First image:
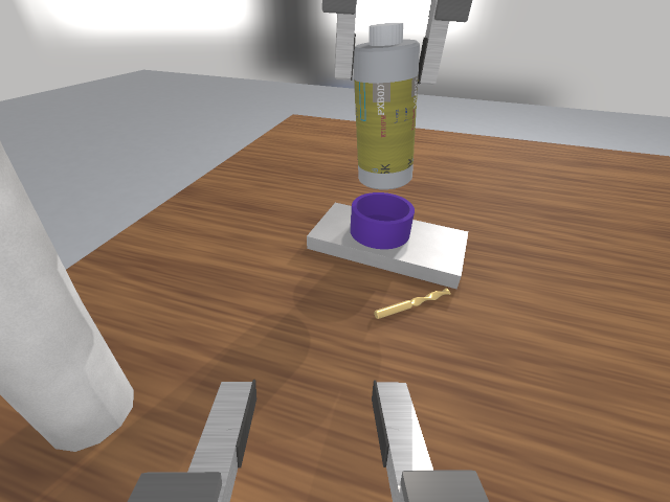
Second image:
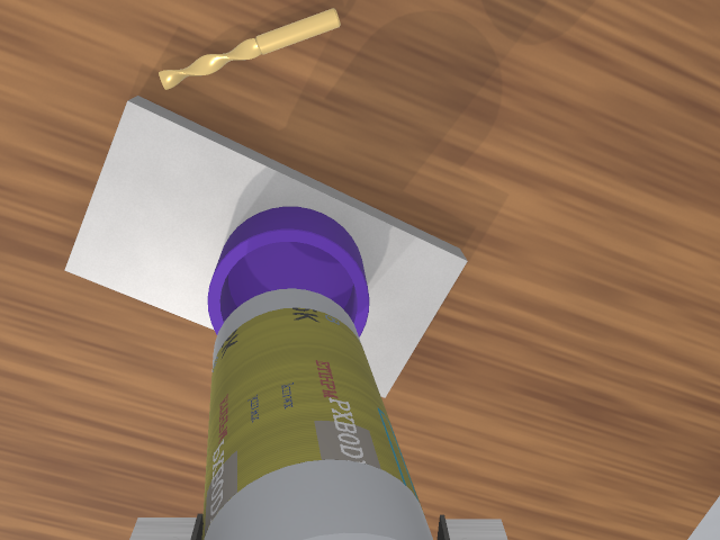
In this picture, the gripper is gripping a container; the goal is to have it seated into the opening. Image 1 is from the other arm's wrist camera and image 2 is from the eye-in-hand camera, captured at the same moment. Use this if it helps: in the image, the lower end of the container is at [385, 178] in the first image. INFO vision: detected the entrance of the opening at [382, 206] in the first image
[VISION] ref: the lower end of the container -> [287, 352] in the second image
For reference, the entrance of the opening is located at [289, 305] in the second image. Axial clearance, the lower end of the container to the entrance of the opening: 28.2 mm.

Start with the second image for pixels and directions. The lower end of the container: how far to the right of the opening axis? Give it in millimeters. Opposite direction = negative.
0.5
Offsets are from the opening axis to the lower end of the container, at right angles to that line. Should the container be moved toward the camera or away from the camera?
toward the camera
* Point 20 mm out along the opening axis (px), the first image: [385, 188]
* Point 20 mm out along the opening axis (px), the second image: [287, 330]
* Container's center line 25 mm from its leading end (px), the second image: [293, 392]
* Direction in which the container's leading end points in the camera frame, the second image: [-0.18, -0.39, 0.91]
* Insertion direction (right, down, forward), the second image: [-0.07, -0.38, 0.92]
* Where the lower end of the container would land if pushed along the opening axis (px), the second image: [290, 315]
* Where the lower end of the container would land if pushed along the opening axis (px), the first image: [381, 204]
